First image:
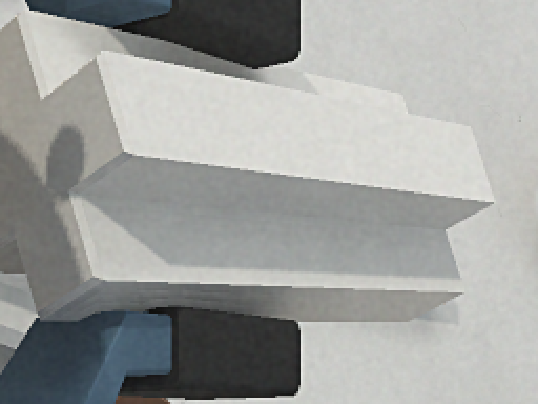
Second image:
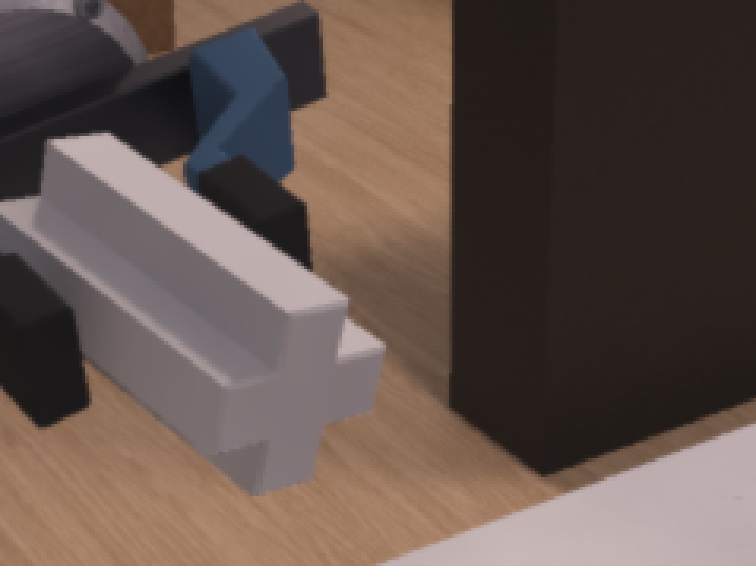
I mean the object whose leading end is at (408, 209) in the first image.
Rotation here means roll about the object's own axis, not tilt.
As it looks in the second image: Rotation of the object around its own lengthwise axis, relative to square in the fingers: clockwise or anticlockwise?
Clockwise

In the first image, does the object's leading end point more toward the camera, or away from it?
Away

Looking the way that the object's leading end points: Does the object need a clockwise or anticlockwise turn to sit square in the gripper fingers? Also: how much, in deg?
18° clockwise

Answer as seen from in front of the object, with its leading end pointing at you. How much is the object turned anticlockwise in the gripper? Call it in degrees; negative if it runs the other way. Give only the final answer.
-18
